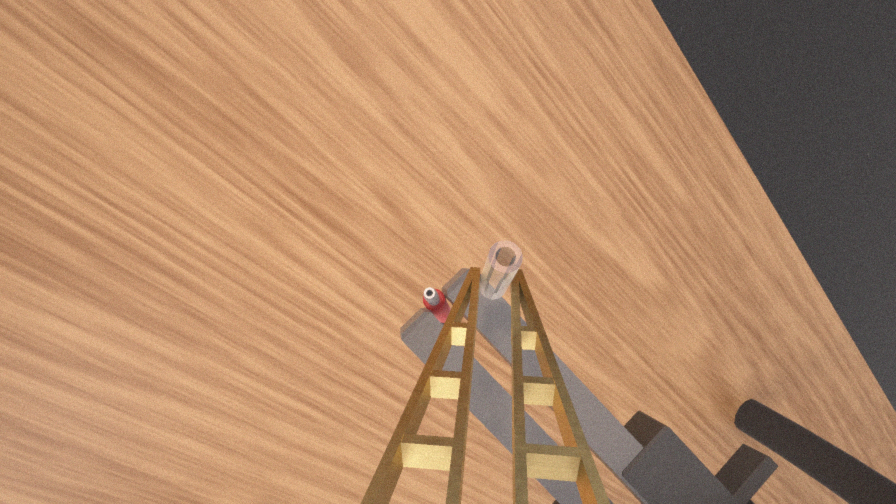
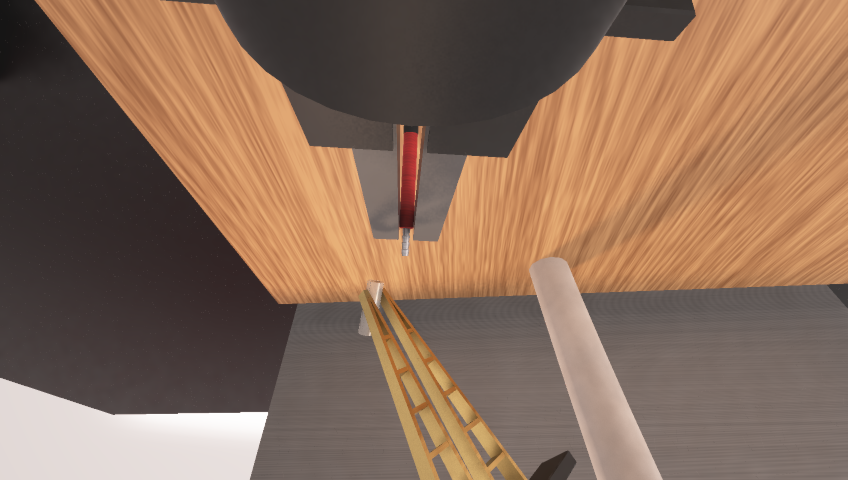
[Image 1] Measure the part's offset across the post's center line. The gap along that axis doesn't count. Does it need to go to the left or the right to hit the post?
left
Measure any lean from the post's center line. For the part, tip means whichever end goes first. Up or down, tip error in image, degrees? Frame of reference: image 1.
Down 6°
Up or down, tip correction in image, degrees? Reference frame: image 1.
Up 6°
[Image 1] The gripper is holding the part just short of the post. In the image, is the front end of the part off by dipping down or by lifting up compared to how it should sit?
down
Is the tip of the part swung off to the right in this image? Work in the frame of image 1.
No.
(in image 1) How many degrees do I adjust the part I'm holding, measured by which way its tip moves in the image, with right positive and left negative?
5°
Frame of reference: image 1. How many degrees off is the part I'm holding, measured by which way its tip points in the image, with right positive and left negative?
-5°
